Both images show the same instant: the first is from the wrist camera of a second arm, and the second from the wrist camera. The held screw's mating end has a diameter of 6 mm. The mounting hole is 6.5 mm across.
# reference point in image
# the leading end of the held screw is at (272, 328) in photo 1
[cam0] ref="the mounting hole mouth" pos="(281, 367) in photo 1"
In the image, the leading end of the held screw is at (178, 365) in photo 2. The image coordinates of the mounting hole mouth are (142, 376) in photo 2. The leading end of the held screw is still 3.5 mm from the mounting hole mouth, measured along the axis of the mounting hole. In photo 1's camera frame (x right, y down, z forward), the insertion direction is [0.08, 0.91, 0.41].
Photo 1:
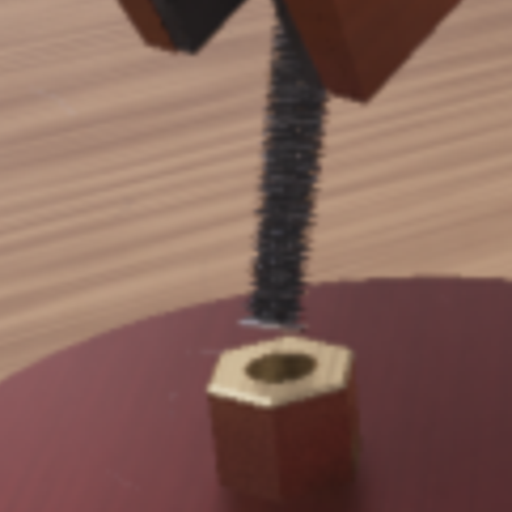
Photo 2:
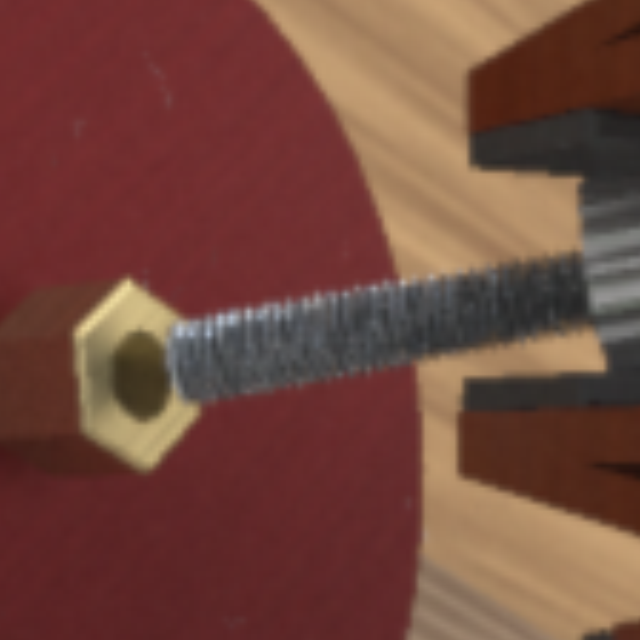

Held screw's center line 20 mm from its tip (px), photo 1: (298, 94)
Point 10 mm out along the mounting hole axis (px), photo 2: (251, 367)
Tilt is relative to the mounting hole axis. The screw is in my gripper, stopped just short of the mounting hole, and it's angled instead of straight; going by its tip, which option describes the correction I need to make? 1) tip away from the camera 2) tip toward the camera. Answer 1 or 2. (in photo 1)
1
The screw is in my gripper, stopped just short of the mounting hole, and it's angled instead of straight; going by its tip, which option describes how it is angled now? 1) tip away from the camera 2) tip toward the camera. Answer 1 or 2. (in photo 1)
2
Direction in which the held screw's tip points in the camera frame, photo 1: [-0.11, 0.99, 0.01]
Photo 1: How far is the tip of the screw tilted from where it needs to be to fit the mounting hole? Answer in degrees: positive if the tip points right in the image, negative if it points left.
-12°
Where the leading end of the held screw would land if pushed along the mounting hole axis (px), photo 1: (276, 365)
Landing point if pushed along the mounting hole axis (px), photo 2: (141, 368)
